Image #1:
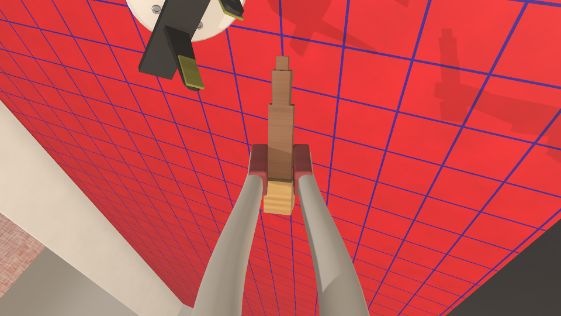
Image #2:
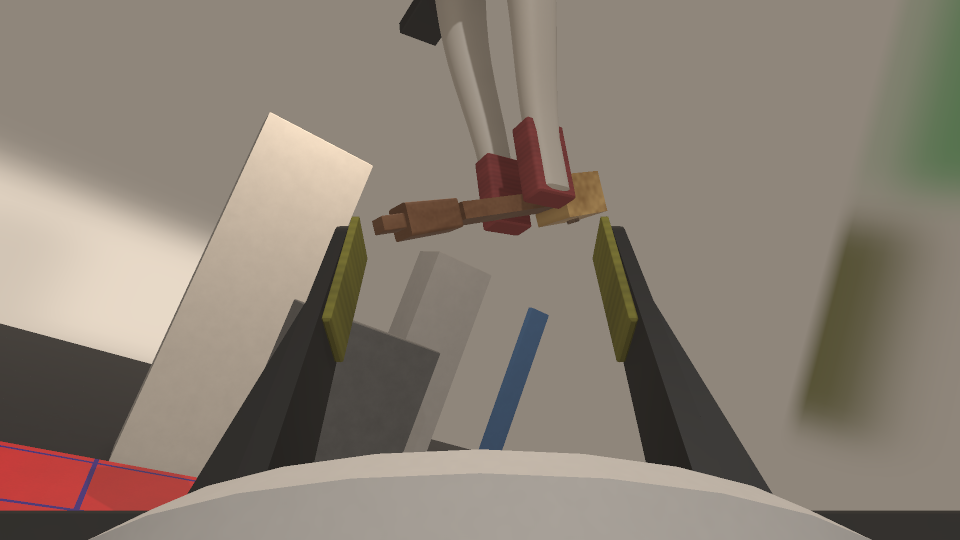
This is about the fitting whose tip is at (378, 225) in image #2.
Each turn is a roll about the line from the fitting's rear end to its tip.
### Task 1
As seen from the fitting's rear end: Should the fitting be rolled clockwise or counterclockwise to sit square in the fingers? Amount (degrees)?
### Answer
Clockwise, 11°

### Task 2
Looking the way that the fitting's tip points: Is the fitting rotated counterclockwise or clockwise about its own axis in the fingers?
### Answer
Counterclockwise

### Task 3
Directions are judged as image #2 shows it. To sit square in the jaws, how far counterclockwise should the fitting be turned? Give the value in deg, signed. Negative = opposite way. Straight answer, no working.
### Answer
11
